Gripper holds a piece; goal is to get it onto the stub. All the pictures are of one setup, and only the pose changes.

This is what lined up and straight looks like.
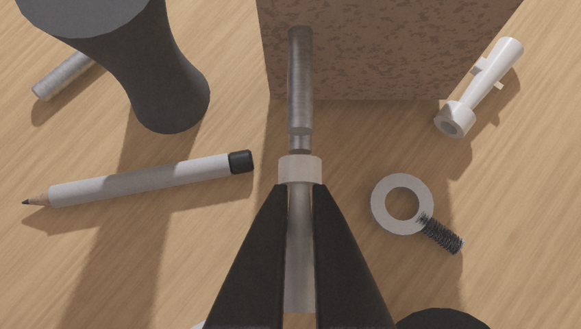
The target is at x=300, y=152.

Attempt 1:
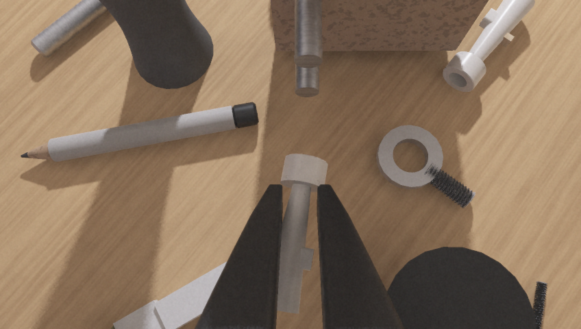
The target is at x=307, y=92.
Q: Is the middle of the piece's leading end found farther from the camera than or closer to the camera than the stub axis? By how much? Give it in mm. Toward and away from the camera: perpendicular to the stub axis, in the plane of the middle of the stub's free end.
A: farther, 9.2 mm
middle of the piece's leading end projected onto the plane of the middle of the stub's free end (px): x=306, y=103
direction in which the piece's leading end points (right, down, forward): [0.18, -0.95, 0.25]

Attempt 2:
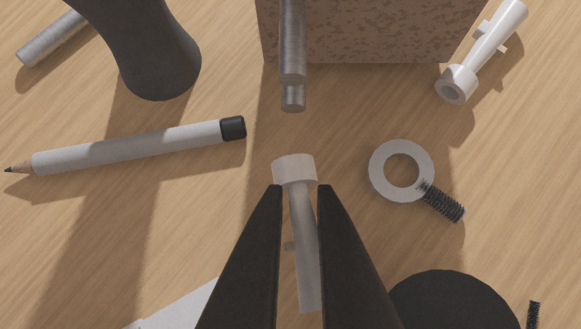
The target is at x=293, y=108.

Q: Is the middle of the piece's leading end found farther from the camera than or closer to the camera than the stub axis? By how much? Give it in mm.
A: farther, 11.6 mm
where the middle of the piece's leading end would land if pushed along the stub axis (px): x=292, y=121
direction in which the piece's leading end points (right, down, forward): [-0.17, -0.94, 0.30]

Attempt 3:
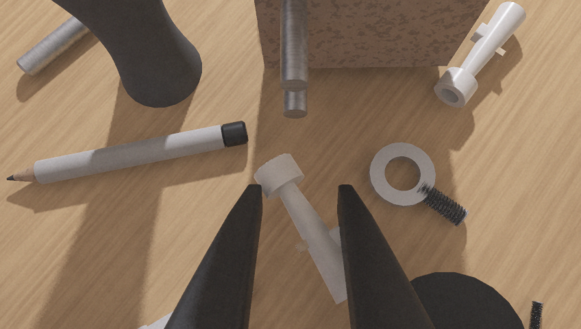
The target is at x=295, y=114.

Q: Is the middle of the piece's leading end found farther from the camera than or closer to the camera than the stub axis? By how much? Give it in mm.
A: farther, 10.3 mm
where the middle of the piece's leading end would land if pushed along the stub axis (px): x=272, y=125
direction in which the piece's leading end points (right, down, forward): [-0.53, -0.82, 0.24]

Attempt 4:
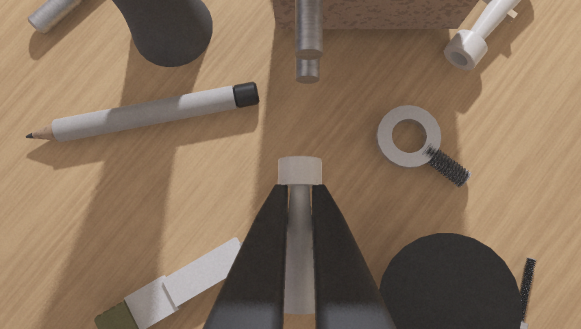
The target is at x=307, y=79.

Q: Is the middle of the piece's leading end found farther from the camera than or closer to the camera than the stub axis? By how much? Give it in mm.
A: farther, 5.3 mm
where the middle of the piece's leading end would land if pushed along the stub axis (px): x=300, y=85
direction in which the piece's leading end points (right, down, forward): [0.01, -0.99, 0.15]

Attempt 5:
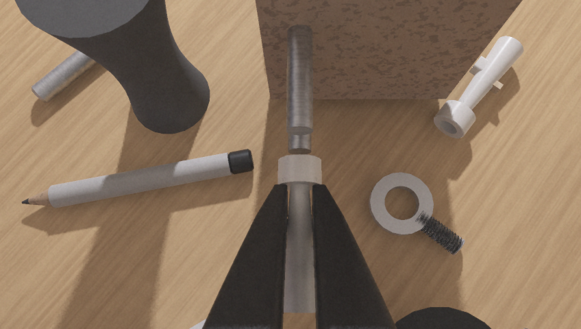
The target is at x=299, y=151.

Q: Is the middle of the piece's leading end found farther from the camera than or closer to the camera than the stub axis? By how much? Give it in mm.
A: 0.0 mm
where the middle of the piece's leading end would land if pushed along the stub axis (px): x=299, y=151
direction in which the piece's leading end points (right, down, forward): [0.01, -0.97, 0.26]

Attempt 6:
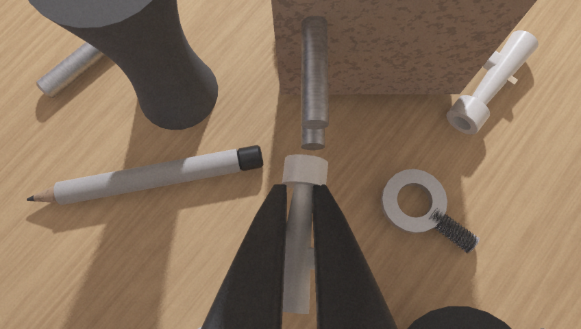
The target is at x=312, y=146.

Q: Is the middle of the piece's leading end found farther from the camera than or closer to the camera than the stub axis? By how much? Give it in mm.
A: farther, 3.4 mm
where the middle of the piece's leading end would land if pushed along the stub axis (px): x=306, y=149
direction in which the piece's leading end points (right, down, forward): [0.12, -0.97, 0.23]

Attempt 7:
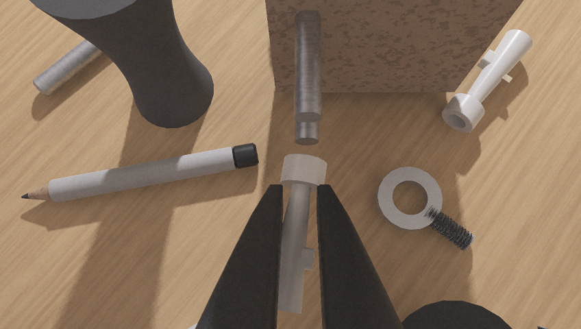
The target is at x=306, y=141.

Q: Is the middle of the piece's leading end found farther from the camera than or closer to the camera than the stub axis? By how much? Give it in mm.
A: farther, 4.5 mm
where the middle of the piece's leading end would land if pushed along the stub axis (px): x=305, y=146
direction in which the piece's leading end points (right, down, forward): [0.16, -0.95, 0.27]
